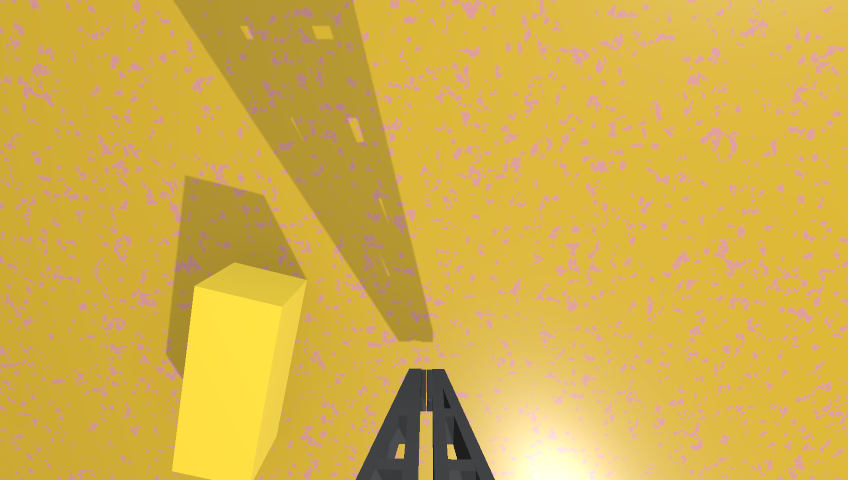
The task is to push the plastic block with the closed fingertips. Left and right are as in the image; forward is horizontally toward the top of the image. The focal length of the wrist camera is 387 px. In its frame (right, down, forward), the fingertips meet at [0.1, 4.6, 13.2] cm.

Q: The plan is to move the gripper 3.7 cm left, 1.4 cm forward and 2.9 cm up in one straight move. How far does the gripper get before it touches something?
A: All the way

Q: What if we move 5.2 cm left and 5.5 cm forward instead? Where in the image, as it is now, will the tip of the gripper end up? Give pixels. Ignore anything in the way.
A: [260, 216]
